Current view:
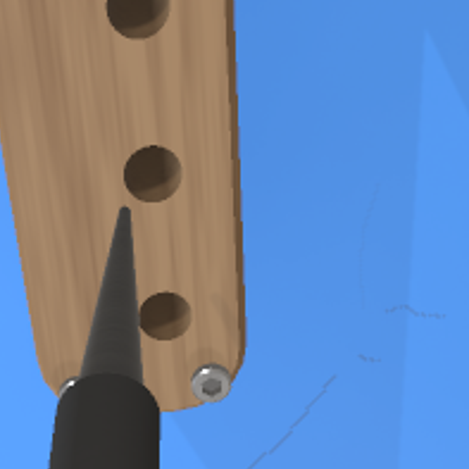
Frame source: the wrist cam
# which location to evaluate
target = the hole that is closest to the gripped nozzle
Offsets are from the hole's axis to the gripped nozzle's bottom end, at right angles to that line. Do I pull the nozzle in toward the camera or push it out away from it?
Push it out away from the camera, 2.2 mm.
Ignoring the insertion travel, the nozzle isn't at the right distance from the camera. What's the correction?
Move it farther from the camera.
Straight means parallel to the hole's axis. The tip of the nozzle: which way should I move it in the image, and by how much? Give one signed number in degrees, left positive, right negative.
2°
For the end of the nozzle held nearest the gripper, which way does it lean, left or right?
left
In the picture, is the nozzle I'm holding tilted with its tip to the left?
No
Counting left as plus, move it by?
-3.7 mm
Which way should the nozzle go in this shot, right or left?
It should go right.
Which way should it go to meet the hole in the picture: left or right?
Right
